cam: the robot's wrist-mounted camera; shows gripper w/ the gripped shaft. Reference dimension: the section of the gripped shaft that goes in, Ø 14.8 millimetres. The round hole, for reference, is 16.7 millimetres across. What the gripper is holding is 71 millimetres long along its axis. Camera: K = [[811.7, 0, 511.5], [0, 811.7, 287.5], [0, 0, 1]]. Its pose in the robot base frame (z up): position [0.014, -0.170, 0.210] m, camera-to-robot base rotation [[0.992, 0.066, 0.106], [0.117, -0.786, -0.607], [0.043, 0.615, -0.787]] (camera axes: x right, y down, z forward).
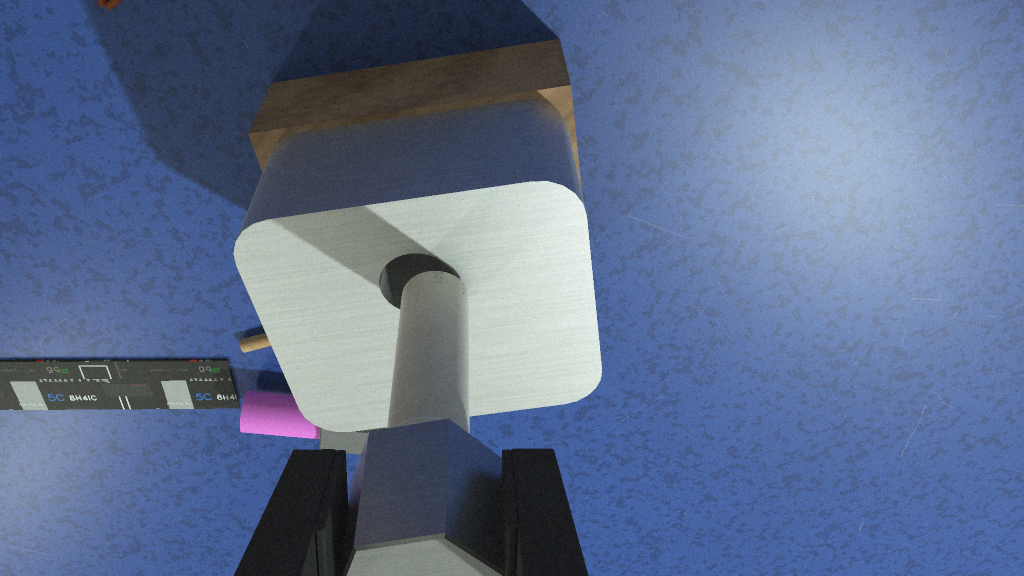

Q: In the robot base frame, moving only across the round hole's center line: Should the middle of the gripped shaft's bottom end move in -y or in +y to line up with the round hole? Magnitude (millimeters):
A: +y, 2 mm
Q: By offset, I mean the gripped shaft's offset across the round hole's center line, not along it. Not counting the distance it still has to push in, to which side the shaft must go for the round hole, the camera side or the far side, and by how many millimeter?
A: To the camera side, 2 mm.
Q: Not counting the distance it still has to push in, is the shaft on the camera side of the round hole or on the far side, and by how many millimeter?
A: On the far side, 2 mm.
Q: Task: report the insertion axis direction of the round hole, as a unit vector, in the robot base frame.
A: [0.00, 0.00, -1.00]
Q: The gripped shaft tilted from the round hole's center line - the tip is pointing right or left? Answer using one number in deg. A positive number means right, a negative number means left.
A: +0.3
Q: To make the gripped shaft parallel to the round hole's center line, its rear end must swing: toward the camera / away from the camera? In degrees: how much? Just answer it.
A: away, 1.0°
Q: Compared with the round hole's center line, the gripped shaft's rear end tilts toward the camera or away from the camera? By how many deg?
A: toward, 1.0°
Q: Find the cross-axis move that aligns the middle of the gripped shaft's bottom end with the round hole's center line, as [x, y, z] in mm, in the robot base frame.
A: [-4.2, 1.6, 0.0]
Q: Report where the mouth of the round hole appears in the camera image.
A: (417, 284)
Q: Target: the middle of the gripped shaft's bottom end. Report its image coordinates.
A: (435, 298)
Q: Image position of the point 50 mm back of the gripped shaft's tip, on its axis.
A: (425, 477)
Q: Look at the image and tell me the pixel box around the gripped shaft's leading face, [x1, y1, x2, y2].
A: [402, 270, 469, 324]
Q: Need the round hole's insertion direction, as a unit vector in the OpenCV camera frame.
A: [-0.04, -0.62, 0.79]
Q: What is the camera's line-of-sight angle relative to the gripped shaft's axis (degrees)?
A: 37.8°
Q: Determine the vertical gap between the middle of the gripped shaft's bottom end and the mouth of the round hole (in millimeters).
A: 3 mm
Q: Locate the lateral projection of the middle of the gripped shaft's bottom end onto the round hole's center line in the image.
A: (416, 291)
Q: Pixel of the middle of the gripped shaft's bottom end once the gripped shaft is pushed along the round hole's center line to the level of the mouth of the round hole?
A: (436, 290)
